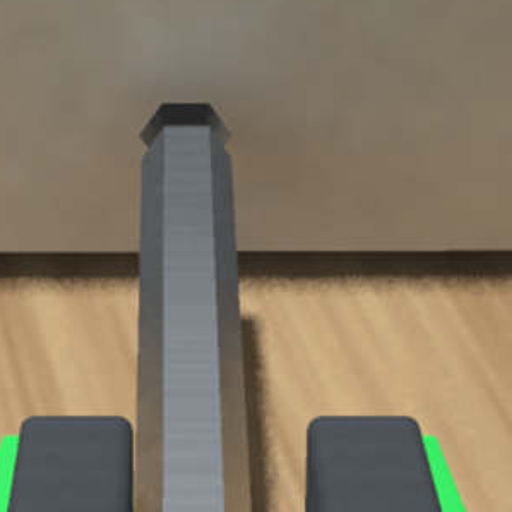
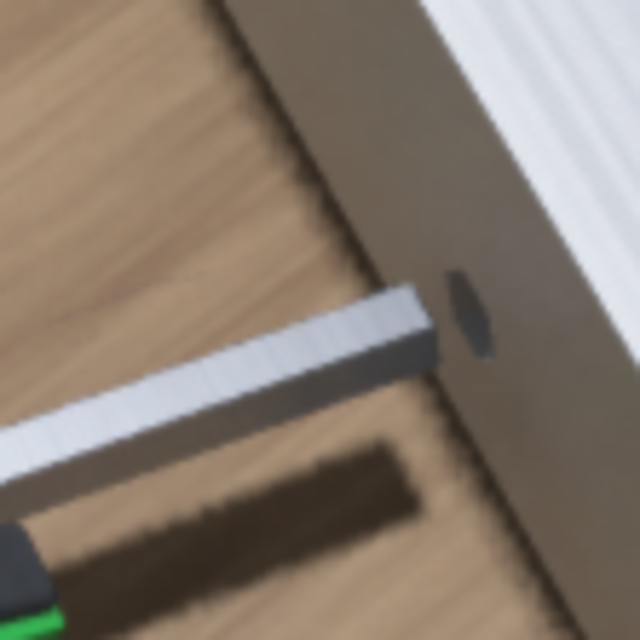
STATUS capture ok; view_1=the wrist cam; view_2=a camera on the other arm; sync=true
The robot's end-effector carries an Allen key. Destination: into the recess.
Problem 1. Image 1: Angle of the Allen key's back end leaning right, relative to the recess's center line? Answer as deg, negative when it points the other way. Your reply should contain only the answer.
0
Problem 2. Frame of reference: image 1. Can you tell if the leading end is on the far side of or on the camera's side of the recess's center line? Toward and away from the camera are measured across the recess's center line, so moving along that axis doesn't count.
camera's side
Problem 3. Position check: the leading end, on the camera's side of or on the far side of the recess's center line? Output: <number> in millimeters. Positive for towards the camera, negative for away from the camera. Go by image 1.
1
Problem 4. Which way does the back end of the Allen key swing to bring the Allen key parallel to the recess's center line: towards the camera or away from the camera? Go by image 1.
away
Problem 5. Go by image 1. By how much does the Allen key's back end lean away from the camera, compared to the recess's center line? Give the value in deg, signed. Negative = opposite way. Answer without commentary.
-2
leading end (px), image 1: (186, 154)
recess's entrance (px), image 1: (185, 135)
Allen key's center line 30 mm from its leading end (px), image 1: (192, 484)
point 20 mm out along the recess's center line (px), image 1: (189, 334)
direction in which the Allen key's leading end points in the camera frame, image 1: [0.00, -0.47, 0.88]
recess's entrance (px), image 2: (470, 314)
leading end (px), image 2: (420, 325)
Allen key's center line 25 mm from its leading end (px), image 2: (65, 453)
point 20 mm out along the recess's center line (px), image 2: (189, 423)
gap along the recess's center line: 4 mm
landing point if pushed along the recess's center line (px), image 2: (472, 305)
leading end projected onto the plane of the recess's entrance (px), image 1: (185, 122)
